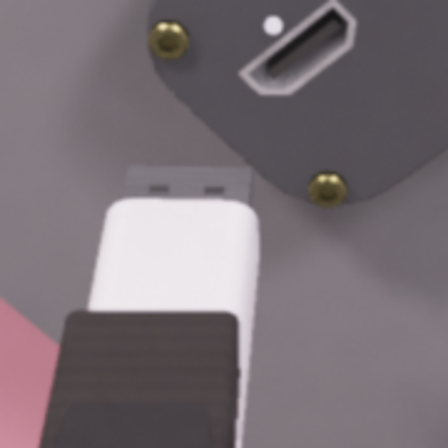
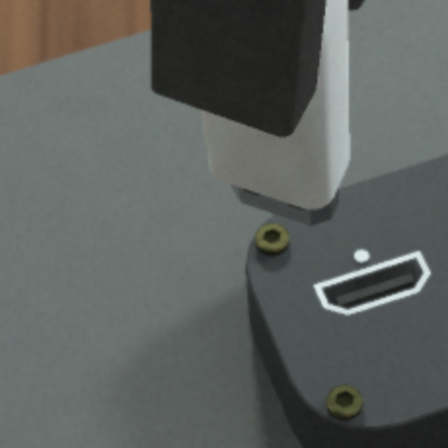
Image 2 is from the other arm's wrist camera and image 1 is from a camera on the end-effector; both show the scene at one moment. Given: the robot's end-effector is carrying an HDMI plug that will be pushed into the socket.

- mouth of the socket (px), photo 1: (302, 53)
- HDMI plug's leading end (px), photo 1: (191, 180)
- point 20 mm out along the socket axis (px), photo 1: (290, 141)
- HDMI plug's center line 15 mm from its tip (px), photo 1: (178, 270)
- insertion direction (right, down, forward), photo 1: [0.06, -0.57, 0.82]
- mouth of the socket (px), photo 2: (375, 285)
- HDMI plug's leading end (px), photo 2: (282, 200)
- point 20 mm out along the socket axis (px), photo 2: (378, 198)
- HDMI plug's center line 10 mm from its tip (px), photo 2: (278, 159)
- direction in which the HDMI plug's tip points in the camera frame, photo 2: [0.08, 0.36, 0.93]
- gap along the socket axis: 20.7 mm
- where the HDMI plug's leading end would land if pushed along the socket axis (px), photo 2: (285, 290)
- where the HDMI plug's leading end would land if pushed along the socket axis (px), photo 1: (211, 88)

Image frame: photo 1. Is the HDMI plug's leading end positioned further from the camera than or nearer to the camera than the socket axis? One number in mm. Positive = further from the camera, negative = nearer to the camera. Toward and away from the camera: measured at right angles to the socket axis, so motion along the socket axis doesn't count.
7.2

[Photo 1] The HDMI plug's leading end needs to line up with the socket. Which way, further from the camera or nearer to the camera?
nearer

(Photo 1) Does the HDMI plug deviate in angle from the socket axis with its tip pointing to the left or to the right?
left

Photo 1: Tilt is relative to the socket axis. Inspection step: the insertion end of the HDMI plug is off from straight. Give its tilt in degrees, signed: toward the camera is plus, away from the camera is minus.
6°

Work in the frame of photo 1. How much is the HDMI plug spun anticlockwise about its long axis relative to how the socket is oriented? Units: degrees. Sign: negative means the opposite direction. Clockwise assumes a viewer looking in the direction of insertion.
-43

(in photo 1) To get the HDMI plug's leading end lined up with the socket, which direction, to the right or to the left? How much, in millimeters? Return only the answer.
right, 10.2 mm

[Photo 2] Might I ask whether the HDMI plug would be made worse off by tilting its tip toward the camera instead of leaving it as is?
No

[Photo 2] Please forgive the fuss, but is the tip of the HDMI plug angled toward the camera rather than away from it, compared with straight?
No
